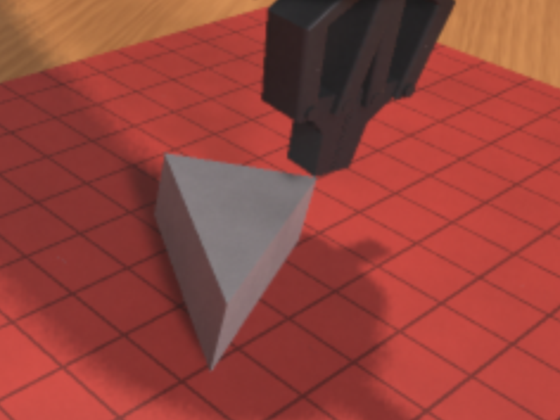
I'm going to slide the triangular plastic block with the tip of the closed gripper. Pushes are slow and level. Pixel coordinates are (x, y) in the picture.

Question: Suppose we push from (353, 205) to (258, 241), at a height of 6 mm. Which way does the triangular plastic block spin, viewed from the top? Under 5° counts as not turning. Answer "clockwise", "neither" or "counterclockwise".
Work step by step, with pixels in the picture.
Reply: In the picture, it goes mostly left.
The center of mass is at (228, 237). Projected to the push's height, it's at (224, 255).
The push's line passes through the center of mass.
Pushing left, through the center of mass, slides it with almost no turn.
Answer: neither
